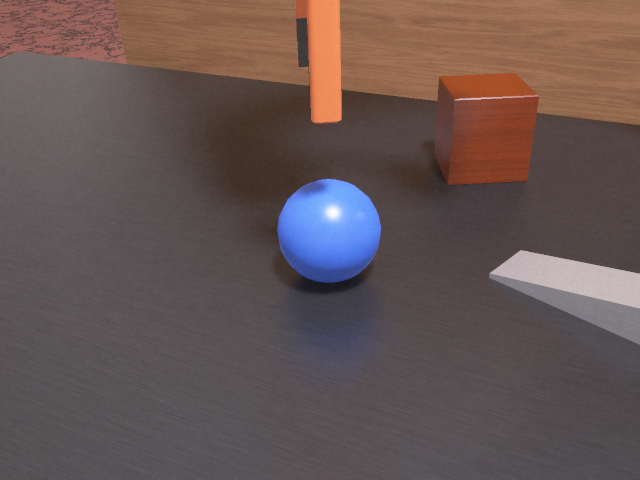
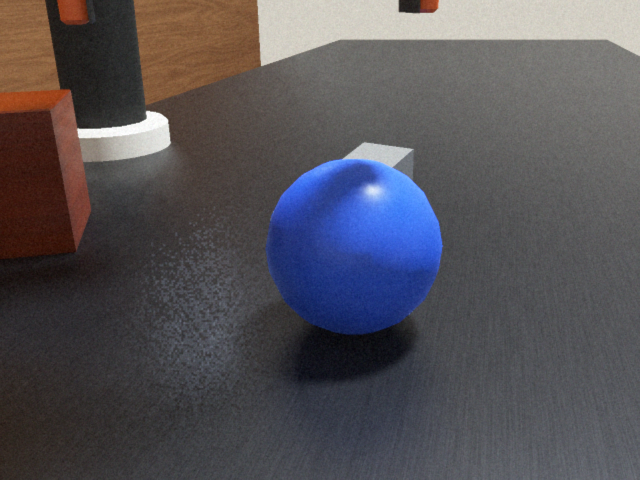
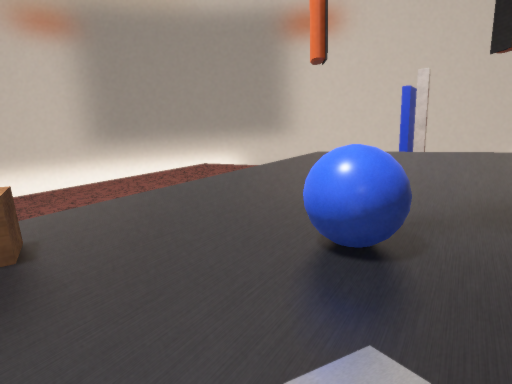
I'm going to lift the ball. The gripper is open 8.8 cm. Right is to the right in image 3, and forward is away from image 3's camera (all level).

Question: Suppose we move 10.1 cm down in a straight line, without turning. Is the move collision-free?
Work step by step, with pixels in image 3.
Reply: Path of the gripper's tip: [410, 56] to [400, 239]
Height above the table: 10.2 cm to 0.1 cm
After 5.1 cm, a finger hits the ball at [324, 156].
Answer: No
